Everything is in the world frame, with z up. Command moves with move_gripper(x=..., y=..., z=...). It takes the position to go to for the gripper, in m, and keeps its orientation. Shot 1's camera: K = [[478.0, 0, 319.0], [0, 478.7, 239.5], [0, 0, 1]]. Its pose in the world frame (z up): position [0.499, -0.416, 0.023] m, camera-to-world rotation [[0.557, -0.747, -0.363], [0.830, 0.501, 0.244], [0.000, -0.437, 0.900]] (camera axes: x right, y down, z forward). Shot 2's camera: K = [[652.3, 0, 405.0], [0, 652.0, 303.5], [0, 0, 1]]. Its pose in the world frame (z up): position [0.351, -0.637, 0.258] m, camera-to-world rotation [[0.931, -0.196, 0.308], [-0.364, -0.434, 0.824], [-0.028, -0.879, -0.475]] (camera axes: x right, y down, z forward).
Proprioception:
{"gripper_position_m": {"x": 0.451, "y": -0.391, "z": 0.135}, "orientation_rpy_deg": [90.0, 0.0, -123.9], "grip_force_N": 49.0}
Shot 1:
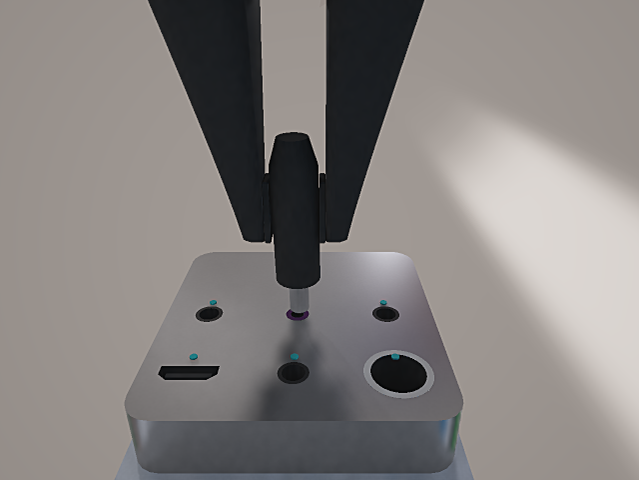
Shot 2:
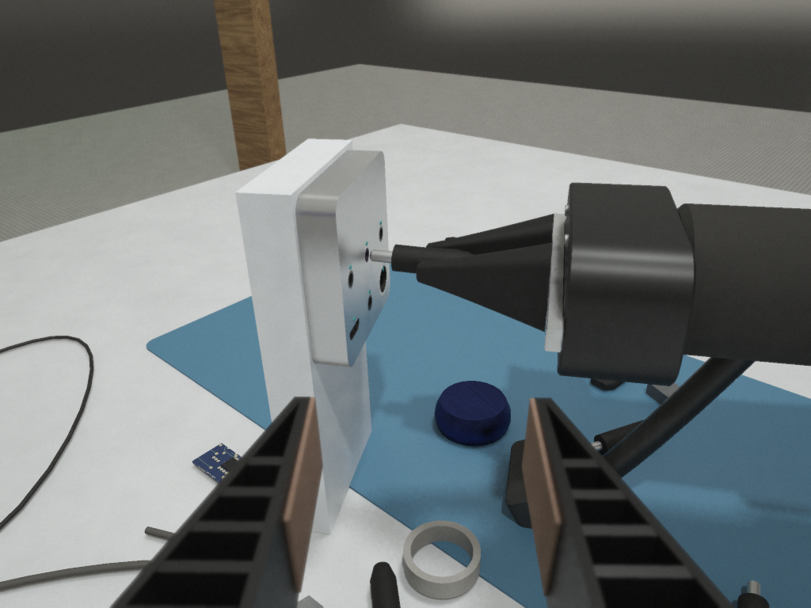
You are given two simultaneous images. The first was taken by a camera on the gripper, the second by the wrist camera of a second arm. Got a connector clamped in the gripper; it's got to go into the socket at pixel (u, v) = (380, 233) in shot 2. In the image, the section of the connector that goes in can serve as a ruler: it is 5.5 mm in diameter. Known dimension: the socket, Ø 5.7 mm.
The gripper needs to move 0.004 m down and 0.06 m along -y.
move_gripper(x=0.451, y=-0.451, z=0.131)
